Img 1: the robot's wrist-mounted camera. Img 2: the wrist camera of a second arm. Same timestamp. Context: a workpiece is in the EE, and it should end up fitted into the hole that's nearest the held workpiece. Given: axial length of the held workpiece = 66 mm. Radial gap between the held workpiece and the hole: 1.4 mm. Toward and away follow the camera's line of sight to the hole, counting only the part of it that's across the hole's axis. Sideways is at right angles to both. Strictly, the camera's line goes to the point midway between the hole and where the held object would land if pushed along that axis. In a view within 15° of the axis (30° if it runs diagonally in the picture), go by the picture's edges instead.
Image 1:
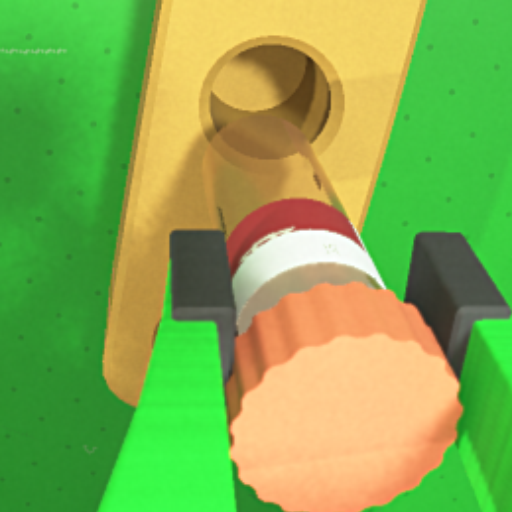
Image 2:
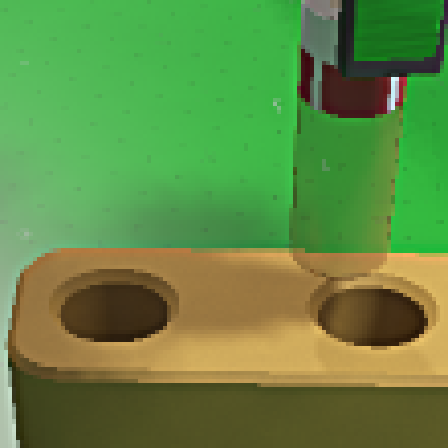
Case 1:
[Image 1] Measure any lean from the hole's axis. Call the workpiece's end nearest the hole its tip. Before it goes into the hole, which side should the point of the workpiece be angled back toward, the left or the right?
It should be angled back toward the right.
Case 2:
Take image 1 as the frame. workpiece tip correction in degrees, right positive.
2
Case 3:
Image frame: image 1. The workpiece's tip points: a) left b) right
a
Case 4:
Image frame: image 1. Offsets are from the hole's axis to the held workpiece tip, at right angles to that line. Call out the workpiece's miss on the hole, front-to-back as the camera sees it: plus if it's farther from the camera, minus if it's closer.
+5.2 mm
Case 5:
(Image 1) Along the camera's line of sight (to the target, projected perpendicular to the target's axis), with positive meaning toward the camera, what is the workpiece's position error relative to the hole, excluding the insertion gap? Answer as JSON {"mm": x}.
{"mm": -5.2}
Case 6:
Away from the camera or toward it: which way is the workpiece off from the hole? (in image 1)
away
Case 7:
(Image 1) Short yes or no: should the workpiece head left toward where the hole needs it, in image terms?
No
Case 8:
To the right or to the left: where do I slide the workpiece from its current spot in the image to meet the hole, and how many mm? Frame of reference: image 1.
To the right, 5.5 mm
